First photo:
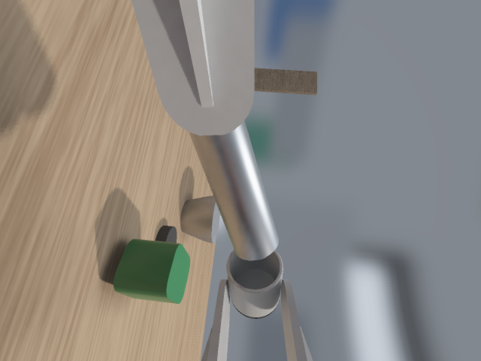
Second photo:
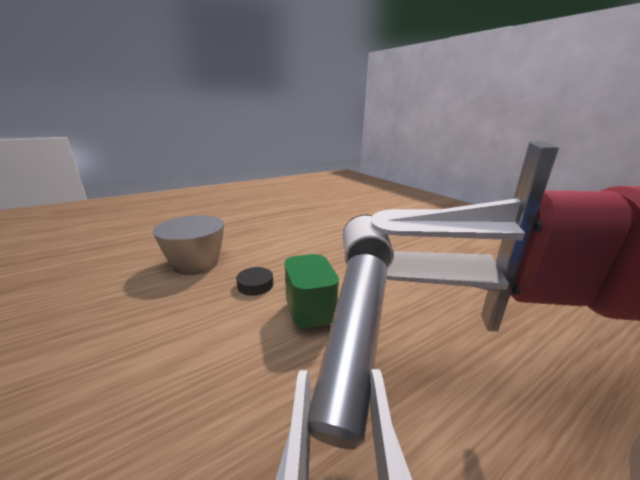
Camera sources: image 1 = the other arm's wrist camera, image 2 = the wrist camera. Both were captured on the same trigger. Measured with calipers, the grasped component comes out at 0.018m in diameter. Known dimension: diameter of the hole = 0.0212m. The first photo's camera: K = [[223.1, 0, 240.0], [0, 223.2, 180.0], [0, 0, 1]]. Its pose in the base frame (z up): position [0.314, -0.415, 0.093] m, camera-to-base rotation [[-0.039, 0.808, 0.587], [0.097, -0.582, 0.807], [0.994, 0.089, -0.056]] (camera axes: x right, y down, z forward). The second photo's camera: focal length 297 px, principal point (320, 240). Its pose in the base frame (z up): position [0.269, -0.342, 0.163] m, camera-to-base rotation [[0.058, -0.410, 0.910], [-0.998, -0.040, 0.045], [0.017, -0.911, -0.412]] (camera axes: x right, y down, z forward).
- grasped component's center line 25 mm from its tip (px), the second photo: (358, 311)
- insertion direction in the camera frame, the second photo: [0.03, -0.49, 0.87]
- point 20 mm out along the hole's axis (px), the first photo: (253, 233)
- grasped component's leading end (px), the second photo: (367, 265)
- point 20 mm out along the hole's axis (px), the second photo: (374, 282)
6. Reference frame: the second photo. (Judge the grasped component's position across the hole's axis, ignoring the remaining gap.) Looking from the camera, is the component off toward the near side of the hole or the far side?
Near side
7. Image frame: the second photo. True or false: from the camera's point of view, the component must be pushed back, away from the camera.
True
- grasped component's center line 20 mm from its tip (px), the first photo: (243, 205)
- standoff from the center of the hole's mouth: 9 mm
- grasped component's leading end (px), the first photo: (257, 247)
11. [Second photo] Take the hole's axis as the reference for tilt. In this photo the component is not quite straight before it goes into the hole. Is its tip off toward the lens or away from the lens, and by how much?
Toward the lens, 12°
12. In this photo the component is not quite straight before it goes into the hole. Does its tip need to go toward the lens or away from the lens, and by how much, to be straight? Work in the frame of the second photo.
Away from the lens, 12°
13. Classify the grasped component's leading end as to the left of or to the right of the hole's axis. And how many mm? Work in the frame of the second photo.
1 mm left
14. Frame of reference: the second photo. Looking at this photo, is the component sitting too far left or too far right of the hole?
It's sitting too far left.
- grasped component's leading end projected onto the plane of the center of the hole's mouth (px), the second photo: (365, 254)
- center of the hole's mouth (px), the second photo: (369, 257)
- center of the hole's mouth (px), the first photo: (254, 264)
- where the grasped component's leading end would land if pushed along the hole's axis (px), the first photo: (257, 260)
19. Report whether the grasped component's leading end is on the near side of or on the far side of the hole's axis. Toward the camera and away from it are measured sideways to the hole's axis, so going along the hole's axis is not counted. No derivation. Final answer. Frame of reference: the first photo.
far side
